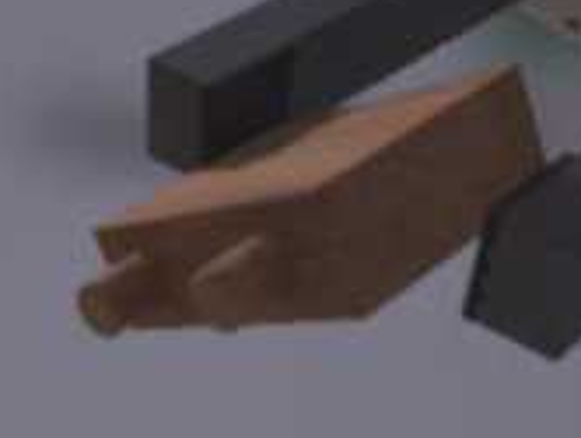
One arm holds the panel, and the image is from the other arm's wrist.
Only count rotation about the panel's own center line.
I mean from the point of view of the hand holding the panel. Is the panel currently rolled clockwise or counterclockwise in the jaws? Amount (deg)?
Clockwise, 32 degrees
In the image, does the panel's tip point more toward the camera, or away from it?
Toward
